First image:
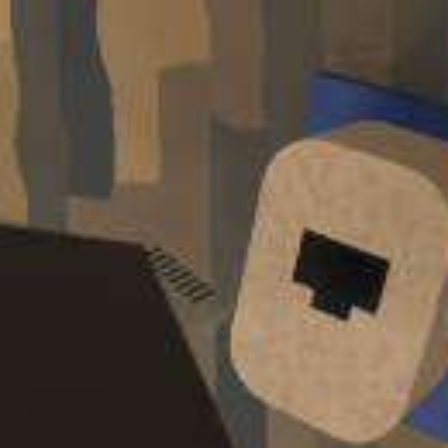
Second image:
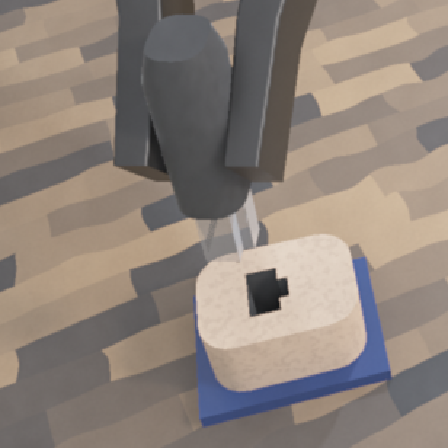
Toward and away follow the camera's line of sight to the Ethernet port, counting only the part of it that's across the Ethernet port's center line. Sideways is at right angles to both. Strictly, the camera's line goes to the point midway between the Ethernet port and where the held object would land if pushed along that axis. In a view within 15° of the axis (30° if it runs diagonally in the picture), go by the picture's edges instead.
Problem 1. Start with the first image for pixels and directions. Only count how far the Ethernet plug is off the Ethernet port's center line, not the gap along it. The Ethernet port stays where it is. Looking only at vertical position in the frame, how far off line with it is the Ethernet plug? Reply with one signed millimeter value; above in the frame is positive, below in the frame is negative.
+6.2 mm

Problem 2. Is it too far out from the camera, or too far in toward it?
Too far out from the camera, 2.6 mm.

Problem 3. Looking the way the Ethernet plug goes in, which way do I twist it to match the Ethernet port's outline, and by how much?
Counterclockwise, 16°

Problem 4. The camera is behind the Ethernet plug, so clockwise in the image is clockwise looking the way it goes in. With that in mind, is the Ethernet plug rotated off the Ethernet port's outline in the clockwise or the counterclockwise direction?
It's rotated off in the clockwise direction.

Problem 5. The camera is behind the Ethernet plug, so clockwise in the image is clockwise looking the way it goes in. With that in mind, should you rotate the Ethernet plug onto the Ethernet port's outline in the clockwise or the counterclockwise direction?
Rotate it in the counterclockwise direction.
